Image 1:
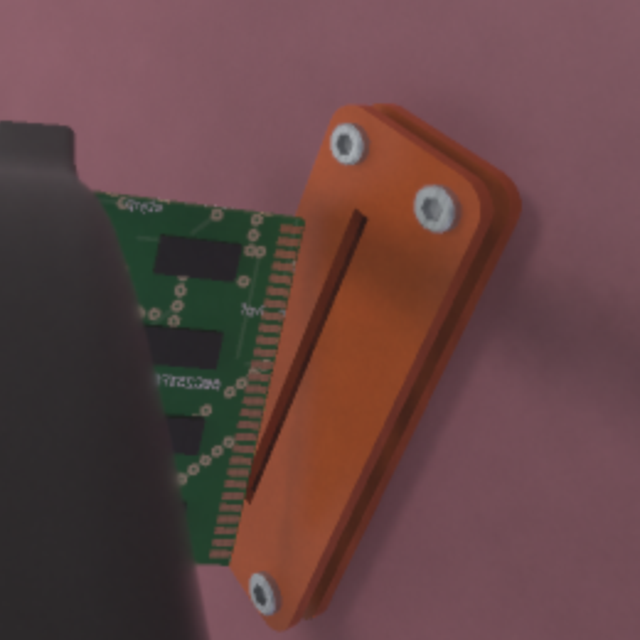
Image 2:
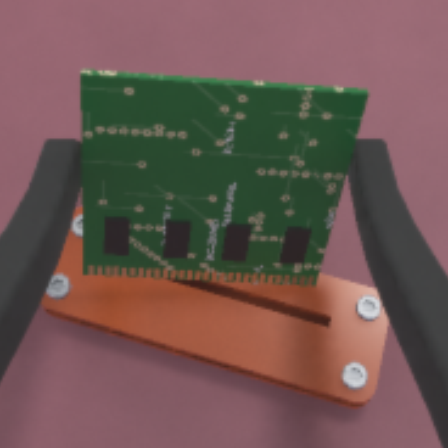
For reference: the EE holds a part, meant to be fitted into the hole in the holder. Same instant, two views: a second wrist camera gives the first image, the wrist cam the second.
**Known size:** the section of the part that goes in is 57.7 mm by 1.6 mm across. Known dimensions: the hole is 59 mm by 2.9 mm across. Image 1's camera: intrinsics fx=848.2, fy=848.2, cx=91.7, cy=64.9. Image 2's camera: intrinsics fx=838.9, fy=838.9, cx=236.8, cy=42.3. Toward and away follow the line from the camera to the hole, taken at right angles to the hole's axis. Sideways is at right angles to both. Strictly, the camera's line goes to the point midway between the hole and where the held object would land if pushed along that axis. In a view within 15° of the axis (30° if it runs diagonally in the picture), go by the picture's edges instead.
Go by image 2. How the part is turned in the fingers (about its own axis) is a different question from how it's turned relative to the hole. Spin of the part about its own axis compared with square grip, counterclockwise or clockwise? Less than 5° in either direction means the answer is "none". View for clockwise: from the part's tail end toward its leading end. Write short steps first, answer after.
Across its leading end, its midline runs from [87, 272] to [311, 283]
Square in the fingers, that would run from [87, 270] to [312, 285]
So it's rolled about 1° counterclockwise
So: none

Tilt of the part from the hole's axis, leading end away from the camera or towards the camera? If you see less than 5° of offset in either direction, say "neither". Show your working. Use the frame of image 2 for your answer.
Leading end at [200, 278]
50 mm back along its center line: [219, 136]
If it were straight, that would be at [191, 199]
The difference has a component of 65.5 px away from the camera
At about 4.47 px/mm, that's 65.5 / 4.47 = 14.7 mm
Its tail end leans asin(14.7 / 50) = 17° that way, so its leading end points towards the camera
So: Towards

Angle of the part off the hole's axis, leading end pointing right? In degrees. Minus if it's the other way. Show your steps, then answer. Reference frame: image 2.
Leading end at [200, 278]
50 mm back along its center line: [219, 136]
If it were straight, that would be at [191, 199]
The difference has a component of 34.1 px right
At about 4.89 px/mm, that's 34.1 / 4.89 = 7.0 mm
Its tail end leans asin(7.0 / 50) = 8° that way, so its leading end points left
So: -8

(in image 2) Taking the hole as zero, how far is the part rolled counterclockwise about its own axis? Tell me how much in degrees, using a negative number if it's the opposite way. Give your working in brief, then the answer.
Across its leading end, its midline runs from [87, 272] to [311, 283]
Matched to the hole, that would run from [95, 246] to [310, 311]
So it's rolled about 16° counterclockwise
So: 16

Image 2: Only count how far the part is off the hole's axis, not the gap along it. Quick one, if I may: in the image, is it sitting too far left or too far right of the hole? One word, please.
left

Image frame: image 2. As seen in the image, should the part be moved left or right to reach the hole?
Right
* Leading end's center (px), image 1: [265, 394]
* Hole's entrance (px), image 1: [298, 367]
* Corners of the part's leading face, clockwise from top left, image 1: [300, 222], [305, 225], [231, 560], [227, 553]
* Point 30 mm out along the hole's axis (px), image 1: [141, 405]
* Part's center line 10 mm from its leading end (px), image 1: [206, 389]
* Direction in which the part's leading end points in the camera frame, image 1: [0.96, 0.16, 0.23]
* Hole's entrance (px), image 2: [216, 288]
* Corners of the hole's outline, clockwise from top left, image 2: [109, 251], [331, 316], [329, 327], [105, 262]
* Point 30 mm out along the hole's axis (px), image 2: [214, 248]
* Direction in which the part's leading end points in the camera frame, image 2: [-0.11, 0.77, 0.62]
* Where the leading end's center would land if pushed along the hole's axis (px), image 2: [201, 285]
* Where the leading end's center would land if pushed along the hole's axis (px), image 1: [291, 387]

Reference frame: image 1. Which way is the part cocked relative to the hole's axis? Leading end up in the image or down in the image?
Down

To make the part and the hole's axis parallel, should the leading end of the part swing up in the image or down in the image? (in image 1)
Up
